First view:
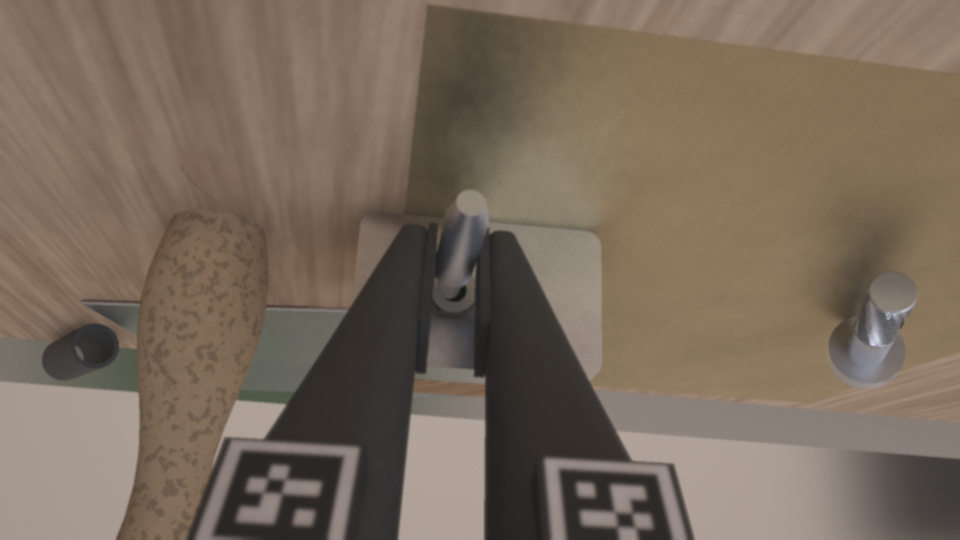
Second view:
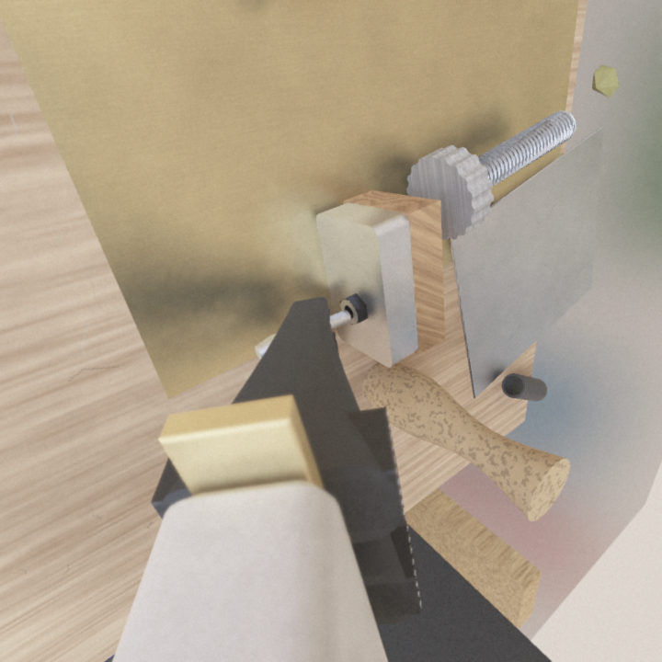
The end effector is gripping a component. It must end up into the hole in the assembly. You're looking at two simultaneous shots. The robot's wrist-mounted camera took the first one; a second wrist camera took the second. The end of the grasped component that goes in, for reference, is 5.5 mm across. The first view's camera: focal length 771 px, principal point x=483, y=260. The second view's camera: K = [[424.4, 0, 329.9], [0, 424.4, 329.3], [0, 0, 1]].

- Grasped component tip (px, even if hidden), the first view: x=448, y=289
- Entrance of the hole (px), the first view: x=454, y=289
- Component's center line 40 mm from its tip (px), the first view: x=470, y=206
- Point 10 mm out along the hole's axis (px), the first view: x=457, y=276
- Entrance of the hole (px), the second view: x=349, y=312
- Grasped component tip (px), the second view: x=348, y=315
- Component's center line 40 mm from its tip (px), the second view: x=261, y=351
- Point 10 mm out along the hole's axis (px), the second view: x=329, y=322
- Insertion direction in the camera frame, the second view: [0.80, -0.42, 0.43]
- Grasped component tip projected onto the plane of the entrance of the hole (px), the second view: x=349, y=315
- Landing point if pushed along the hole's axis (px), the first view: x=447, y=289

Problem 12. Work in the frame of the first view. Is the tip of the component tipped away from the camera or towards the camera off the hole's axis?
Towards

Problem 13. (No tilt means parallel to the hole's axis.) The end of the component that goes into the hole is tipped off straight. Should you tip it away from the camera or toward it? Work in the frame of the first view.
away

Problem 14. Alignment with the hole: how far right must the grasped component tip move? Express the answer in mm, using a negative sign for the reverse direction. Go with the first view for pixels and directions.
1.4

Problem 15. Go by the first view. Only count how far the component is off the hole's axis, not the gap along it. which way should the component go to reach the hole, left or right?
right

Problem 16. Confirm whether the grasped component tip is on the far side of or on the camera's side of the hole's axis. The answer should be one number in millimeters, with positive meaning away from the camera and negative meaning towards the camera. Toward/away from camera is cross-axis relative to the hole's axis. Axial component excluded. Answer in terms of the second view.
0.8

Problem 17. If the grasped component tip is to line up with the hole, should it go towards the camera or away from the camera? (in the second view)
Towards

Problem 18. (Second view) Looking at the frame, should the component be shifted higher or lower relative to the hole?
Higher

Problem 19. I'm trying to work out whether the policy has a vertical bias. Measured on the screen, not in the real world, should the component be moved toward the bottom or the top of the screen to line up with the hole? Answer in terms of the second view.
Top
